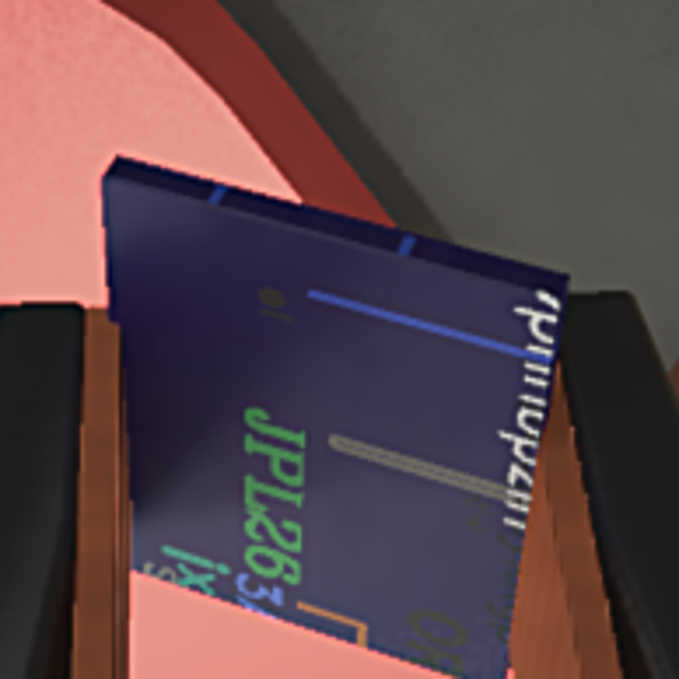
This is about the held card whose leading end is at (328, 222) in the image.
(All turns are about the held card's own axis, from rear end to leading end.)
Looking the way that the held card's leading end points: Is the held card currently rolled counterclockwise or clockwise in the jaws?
Counterclockwise
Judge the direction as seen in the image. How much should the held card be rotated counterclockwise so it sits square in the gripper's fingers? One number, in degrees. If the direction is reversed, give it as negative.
24
